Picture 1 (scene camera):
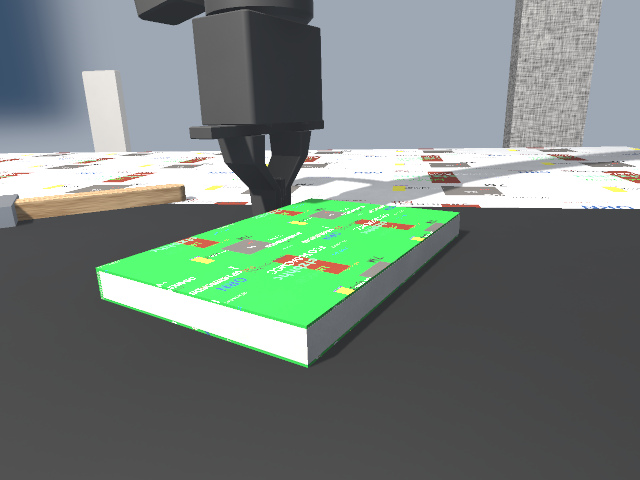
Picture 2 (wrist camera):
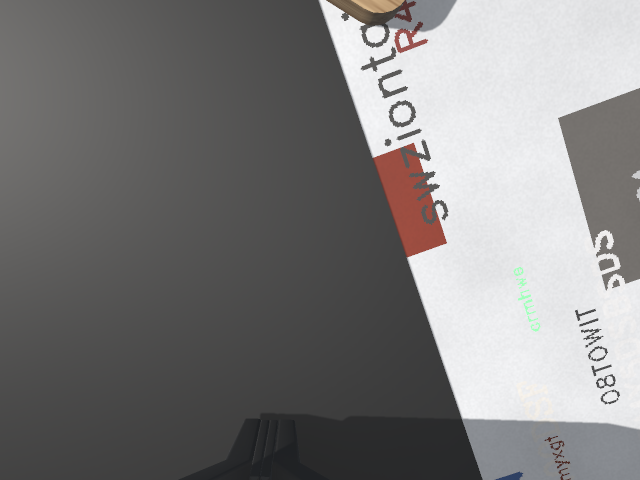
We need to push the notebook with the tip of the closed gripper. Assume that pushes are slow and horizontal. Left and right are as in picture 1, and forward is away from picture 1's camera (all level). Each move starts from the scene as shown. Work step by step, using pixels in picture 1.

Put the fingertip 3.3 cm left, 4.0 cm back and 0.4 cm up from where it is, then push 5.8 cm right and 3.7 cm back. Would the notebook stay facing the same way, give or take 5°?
Center of mass: (310, 248)
Path: (200, 226) to (309, 244)
The line of the push goes through the center of mass.
That leaves almost no lever to turn it.
Answer: Yes

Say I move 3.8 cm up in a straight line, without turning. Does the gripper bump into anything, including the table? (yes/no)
Path of the gripper's tip: (271, 214) to (268, 152)
Height above the table: 0.4 cm to 4.3 cm
Nothing is in the way.
Answer: no

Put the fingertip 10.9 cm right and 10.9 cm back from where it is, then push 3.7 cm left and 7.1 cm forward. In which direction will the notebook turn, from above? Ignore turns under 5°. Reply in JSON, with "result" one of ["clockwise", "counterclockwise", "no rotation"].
Center of mass: (310, 248)
Path: (528, 272) to (398, 227)
Looking along the push, its line passes 5.9 cm right of the center of mass.
Pushing on the right turns it counterclockwise.
Answer: {"result": "counterclockwise"}

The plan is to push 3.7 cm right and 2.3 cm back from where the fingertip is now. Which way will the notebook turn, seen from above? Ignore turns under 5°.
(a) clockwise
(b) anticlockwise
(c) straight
Center of mass: (310, 248)
Path: (271, 214) to (332, 222)
Looking along the push, its line passes 5.2 cm left of the center of mass.
Pushing on the left turns it clockwise.
Answer: a

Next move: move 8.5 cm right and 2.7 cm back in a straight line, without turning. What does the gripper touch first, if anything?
Path of the gripper's tip: (271, 214) to (419, 222)
Height above the table: 0.4 cm to 0.4 cm
After 0.7 cm, a finger hits the notebook at (290, 205).
Answer: The notebook

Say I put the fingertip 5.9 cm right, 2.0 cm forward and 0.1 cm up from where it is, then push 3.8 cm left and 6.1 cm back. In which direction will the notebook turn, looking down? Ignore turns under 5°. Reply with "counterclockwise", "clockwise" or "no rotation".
Center of mass: (310, 248)
Path: (363, 204) to (302, 230)
Looking along the push, its line passes 2.4 cm right of the center of mass.
Pushing on the right turns it counterclockwise.
Answer: counterclockwise

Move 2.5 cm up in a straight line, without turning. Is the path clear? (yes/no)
Path of the gripper's tip: (271, 214) to (269, 174)
Height above the table: 0.4 cm to 2.9 cm
Nothing is in the way.
Answer: yes

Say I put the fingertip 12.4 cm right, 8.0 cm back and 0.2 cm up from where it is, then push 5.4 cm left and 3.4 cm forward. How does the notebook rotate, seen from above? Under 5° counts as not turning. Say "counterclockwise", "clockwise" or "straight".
Center of mass: (310, 248)
Path: (533, 245) to (398, 228)
Looking along the push, its line passes 5.0 cm right of the center of mass.
Pushing on the right turns it counterclockwise.
Answer: counterclockwise
